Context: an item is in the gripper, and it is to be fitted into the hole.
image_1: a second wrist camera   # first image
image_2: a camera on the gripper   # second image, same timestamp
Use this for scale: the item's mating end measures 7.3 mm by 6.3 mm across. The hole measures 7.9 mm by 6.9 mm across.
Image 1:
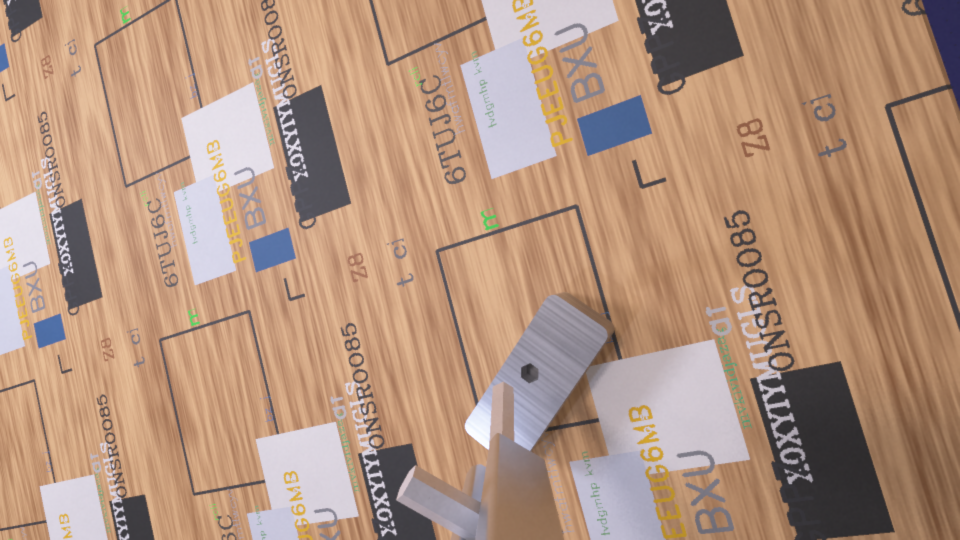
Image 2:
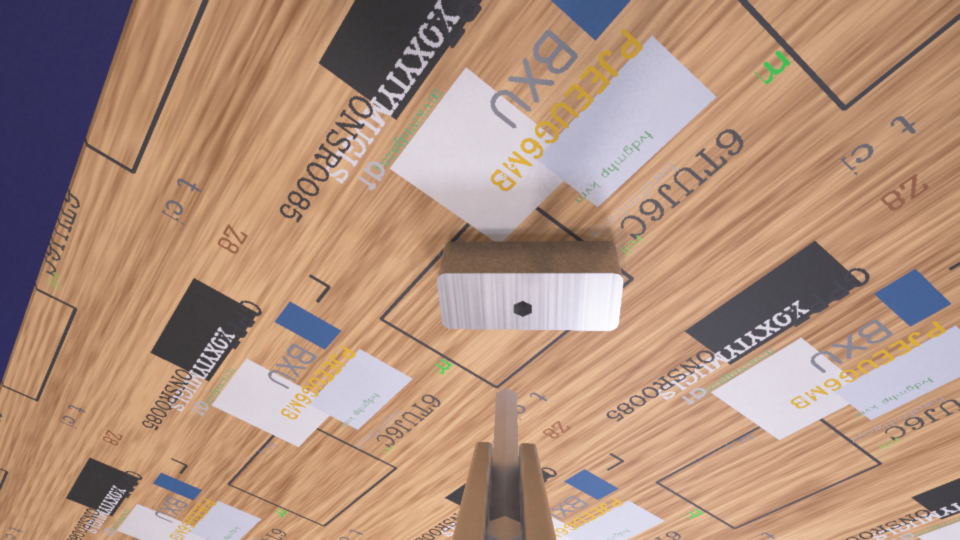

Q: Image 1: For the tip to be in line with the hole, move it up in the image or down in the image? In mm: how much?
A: down, 2.9 mm
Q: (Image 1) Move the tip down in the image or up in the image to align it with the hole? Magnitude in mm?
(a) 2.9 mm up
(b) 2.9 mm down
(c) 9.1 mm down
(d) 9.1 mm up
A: b
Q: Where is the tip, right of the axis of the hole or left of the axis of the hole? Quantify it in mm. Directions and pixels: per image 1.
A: right, 3.4 mm
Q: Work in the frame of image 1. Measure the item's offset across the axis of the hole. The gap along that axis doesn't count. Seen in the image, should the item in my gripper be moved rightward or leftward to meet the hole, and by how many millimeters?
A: Leftward, 3.4 mm
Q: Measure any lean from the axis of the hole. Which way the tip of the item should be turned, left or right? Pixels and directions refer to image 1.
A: It should be turned to the right.
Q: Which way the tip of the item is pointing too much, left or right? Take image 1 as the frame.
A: It points too much to the left.
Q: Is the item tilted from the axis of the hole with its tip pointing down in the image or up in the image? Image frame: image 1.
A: up
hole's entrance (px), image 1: x=529, y=373
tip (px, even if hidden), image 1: x=502, y=391
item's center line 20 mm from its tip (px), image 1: x=502, y=426
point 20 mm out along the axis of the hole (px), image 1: x=514, y=384
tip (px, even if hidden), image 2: x=506, y=397
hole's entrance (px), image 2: x=522, y=308
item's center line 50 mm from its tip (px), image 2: x=505, y=506
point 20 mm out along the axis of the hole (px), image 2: x=521, y=347
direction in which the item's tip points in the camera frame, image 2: [0.05, -0.25, 0.97]
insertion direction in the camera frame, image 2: [0.08, -0.59, 0.80]
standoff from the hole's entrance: 43.4 mm
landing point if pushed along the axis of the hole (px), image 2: x=510, y=306
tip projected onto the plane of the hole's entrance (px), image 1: x=538, y=366
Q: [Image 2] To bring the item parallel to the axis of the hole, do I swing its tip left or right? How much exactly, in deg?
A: right, 1°
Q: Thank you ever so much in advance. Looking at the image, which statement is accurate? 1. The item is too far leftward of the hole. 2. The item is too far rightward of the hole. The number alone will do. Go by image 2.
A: 1
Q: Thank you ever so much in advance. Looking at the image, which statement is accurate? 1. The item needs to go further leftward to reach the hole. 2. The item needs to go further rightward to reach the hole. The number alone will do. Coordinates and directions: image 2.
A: 2
